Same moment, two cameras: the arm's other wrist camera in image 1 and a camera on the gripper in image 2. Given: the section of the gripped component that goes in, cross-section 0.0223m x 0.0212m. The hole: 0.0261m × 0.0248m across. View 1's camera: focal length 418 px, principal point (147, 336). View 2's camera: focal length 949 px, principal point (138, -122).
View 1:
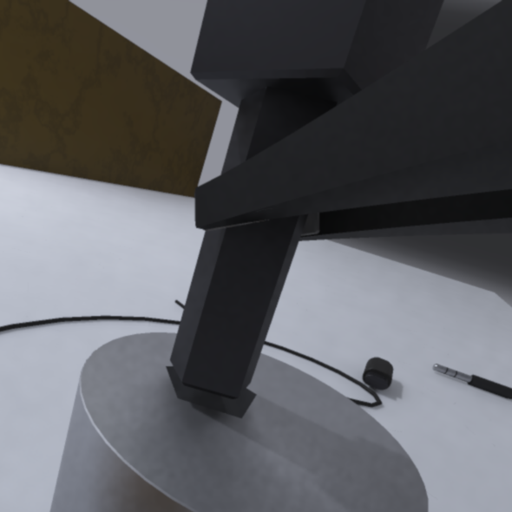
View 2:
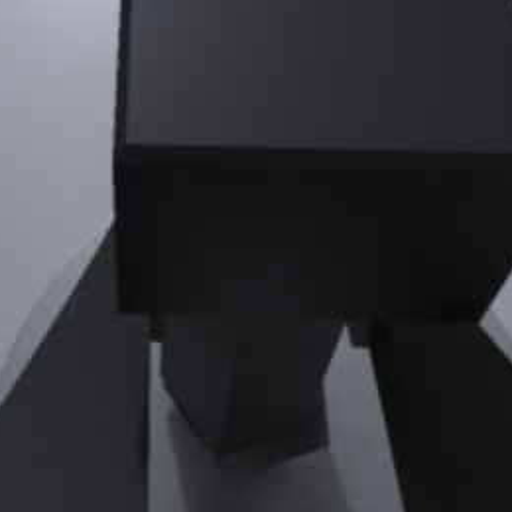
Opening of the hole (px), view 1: (210, 387)
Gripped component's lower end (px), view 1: (208, 380)
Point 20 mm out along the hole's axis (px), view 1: (235, 319)
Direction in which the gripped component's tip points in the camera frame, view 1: [-0.24, 0.93, 0.29]
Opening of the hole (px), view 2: (251, 384)
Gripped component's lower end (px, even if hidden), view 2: (236, 379)
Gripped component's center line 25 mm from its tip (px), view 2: (249, 314)
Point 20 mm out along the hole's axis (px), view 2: (255, 347)
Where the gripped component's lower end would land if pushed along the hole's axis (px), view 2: (236, 384)
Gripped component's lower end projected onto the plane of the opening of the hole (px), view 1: (205, 388)
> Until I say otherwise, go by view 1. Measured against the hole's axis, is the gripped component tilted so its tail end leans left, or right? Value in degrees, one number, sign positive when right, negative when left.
-2
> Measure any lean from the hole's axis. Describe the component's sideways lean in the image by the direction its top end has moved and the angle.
Left, 2°
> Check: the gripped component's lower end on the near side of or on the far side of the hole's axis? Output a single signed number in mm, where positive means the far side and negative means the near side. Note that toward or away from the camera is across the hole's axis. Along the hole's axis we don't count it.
-2.0
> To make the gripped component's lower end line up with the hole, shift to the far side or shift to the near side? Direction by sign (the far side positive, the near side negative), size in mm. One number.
2.0
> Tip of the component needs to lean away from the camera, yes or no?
Yes
